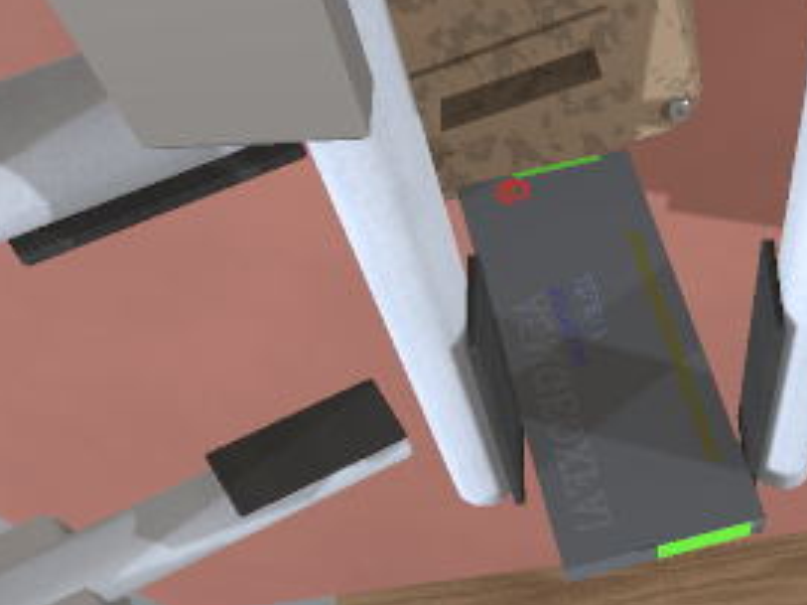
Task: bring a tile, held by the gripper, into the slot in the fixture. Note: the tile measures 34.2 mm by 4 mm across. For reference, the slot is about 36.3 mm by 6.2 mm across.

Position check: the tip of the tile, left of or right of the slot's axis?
Right

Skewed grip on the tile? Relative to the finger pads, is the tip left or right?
Left

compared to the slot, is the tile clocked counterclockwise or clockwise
clockwise

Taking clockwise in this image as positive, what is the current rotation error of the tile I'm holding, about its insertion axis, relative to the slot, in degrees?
+15°

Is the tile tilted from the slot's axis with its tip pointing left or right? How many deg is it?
Left, 13°

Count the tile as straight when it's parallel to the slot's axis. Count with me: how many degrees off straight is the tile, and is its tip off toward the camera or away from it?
2 degrees, away from the camera.
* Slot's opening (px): (513,91)
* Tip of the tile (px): (543,176)
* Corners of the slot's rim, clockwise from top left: (424,104), (592,46), (603,77), (440,132)
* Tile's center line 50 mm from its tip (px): (610,379)
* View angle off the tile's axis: 39°

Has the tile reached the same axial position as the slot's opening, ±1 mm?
No
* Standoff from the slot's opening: 2.13 cm
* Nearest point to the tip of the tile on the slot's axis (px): (513,171)
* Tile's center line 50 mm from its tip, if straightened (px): (548,390)
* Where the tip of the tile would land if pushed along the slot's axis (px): (541,96)
